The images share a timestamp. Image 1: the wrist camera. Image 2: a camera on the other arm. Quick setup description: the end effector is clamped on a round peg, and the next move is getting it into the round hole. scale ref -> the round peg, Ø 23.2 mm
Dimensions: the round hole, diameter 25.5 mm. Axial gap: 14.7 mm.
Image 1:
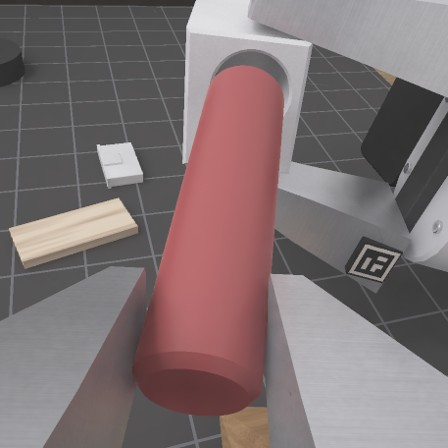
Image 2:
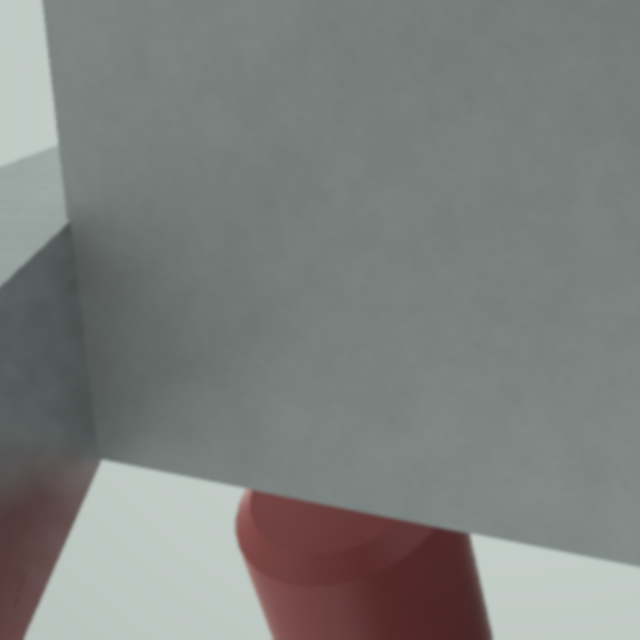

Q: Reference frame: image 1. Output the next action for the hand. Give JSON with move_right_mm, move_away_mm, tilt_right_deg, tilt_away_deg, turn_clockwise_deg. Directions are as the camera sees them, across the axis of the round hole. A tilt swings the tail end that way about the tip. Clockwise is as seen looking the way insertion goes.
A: {"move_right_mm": 1.6, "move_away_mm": 3.7, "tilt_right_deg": 6, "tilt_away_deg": -11, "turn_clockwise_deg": 0}
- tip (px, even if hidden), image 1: [246, 98]
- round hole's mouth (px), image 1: [250, 92]
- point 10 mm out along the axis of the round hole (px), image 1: [251, 104]
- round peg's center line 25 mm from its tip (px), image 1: [237, 150]
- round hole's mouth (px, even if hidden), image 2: [370, 379]
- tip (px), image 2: [342, 478]
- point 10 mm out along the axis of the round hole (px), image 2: [368, 461]
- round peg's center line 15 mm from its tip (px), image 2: [371, 579]
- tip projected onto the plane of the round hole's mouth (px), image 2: [343, 360]
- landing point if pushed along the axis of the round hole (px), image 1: [245, 81]
